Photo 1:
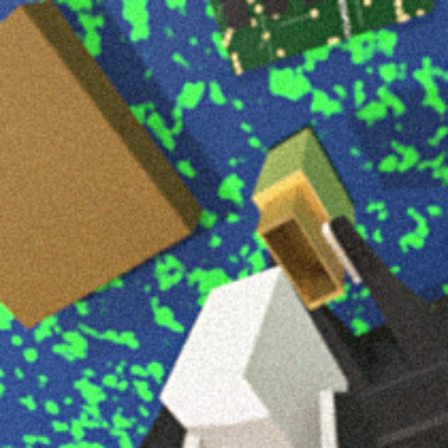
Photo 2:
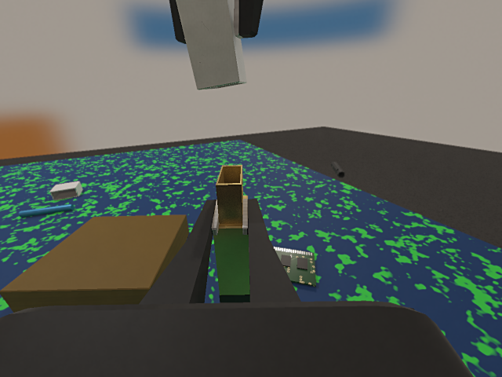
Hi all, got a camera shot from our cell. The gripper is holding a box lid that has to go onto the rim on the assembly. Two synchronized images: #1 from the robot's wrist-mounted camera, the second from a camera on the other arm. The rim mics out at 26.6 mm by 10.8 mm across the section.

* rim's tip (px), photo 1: (301, 263)
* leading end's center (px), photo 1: (283, 337)
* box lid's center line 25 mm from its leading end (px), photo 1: (256, 430)
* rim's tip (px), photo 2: (230, 173)
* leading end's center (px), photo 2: (225, 86)
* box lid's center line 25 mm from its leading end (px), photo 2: (211, 8)
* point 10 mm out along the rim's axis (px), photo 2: (229, 153)
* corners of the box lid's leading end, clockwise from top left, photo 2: (197, 90), (239, 82), (247, 83), (216, 88)
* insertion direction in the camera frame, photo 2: [0.02, 0.91, 0.41]
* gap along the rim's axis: 37 mm
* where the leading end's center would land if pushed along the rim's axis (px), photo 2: (230, 172)
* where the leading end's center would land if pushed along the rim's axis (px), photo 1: (296, 255)
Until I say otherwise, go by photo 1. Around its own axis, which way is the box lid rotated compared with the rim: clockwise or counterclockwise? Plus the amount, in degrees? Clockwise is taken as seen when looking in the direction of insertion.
clockwise, 5°
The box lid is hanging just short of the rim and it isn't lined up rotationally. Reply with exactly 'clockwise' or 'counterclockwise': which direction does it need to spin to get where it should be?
counterclockwise
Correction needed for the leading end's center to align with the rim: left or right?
right
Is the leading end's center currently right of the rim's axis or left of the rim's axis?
left
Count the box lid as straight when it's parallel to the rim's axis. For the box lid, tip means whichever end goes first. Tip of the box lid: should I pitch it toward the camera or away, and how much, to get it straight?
Away, 7°
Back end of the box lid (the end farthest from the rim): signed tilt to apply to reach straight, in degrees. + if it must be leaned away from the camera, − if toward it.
-7°
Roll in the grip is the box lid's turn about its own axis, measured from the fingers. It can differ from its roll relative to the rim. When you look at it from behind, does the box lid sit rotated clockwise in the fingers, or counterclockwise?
counterclockwise
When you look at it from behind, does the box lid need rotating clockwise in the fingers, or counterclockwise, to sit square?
clockwise
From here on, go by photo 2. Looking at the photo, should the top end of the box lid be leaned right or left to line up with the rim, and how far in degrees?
Right, 8°
